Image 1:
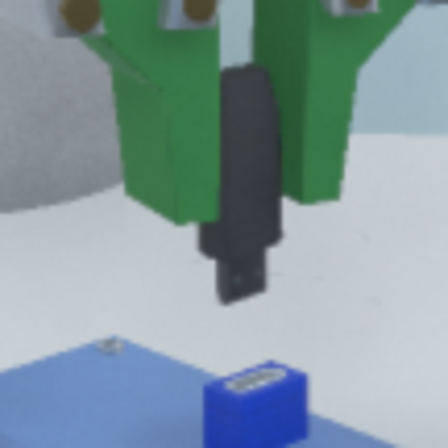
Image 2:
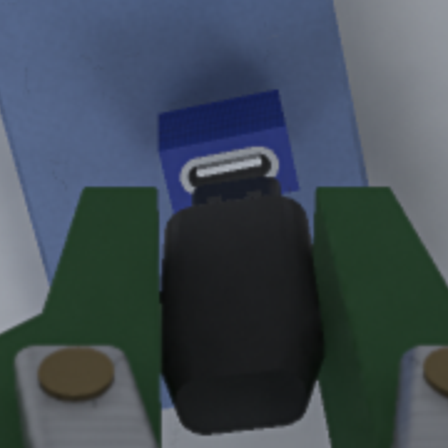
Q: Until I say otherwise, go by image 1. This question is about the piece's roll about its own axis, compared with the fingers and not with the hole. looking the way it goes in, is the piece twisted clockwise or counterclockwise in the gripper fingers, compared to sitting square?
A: counterclockwise

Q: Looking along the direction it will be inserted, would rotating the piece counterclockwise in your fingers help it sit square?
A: No

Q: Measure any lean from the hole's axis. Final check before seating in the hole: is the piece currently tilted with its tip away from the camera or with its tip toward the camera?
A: It is tilted with its tip 3° away from the camera.

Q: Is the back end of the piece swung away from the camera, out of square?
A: No

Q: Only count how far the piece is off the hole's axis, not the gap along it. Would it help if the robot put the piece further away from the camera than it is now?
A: No

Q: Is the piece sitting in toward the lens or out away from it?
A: out

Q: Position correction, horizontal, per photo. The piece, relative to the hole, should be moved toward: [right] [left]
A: Right
